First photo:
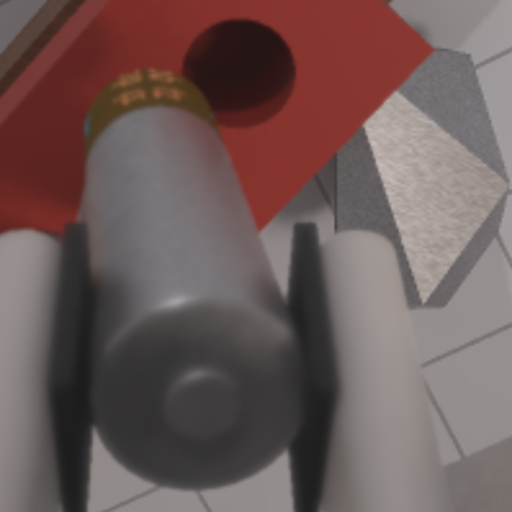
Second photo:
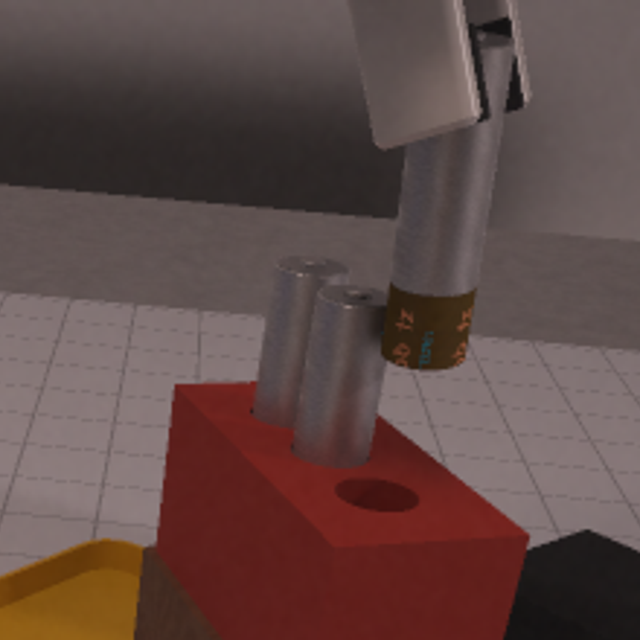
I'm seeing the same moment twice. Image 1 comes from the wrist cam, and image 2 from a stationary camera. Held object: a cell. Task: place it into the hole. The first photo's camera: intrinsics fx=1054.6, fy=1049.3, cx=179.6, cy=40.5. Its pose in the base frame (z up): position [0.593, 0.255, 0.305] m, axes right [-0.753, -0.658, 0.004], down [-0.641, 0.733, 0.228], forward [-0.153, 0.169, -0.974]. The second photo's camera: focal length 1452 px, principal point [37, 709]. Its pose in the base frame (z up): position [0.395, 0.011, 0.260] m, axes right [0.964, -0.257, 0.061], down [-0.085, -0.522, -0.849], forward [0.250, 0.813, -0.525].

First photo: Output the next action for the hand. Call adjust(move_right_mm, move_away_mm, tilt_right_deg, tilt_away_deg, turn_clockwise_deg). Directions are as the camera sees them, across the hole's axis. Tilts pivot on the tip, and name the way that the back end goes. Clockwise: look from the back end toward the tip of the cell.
adjust(14.2, 0.4, -5, -2, 0)
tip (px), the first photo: [149, 130]
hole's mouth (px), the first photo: [238, 74]
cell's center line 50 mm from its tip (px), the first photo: [184, 307]
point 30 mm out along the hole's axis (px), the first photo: [251, 129]
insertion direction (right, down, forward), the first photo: [0.00, -0.23, 0.97]
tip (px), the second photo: [422, 356]
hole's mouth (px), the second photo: [376, 494]
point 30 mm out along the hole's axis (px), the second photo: [402, 365]
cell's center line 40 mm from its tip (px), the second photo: [449, 170]
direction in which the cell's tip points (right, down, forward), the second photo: [0.02, 0.82, 0.57]
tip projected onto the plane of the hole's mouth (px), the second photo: [398, 475]
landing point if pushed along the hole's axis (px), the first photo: [153, 77]
